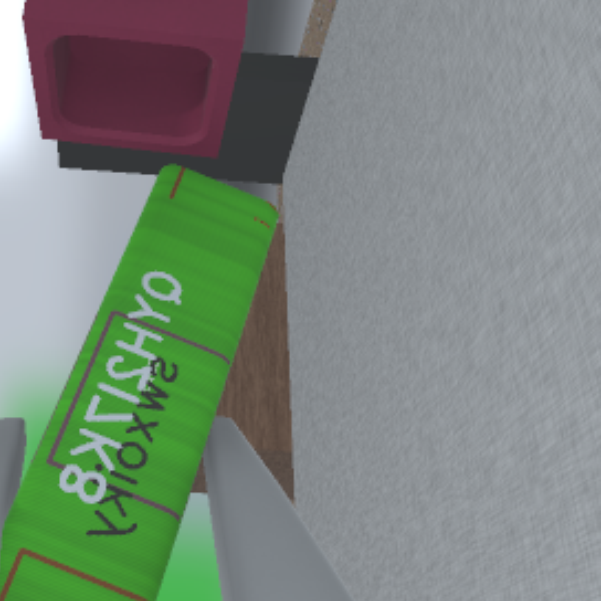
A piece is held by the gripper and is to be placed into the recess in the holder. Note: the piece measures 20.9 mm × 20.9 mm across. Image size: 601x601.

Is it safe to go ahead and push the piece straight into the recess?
No. Tilt the piece's rear end 12 deg right and 15 deg to the far side, pivoting on its tip. Roll it 8 deg counterclockwise, as seen from its rear end. Shift the piece 14.7 mm left and 19.6 mm to the near side. Then push it straight in.

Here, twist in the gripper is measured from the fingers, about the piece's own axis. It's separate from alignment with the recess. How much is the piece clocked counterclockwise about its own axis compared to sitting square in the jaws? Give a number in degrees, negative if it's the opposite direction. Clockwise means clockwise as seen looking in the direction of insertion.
-12

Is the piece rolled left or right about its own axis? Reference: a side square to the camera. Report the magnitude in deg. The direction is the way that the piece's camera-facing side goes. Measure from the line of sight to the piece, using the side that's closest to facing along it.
3 deg right
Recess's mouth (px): [130, 95]
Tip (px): [207, 220]
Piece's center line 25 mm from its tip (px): [163, 334]
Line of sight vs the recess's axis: 55 deg
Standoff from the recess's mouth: 9.7 mm
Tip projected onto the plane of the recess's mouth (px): [212, 171]
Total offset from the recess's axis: 24.5 mm
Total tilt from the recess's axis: 19 deg
